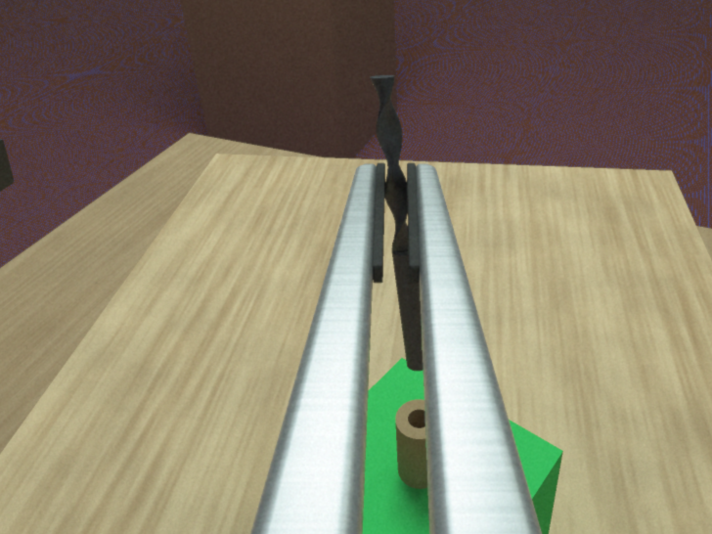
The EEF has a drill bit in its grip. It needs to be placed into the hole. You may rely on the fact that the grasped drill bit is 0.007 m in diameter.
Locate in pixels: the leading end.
(418, 365)
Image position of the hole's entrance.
(419, 418)
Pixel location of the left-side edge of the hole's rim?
(407, 418)
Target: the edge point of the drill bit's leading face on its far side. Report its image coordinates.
(418, 360)
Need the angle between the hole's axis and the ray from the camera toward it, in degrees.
38
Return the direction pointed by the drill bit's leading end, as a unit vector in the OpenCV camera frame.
[0.12, 0.93, 0.35]
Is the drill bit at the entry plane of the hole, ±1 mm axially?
No
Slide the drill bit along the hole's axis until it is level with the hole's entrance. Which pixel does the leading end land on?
(419, 420)
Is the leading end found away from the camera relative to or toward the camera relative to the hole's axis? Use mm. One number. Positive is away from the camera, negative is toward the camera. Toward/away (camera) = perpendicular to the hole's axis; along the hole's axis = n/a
-1
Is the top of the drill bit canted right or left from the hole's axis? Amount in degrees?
5° left
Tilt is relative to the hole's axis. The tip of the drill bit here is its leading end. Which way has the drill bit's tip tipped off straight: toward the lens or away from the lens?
Toward the lens, by 12°.
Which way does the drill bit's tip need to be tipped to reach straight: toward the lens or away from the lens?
Away from the lens, by 12°.
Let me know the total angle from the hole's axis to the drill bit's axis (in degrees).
13
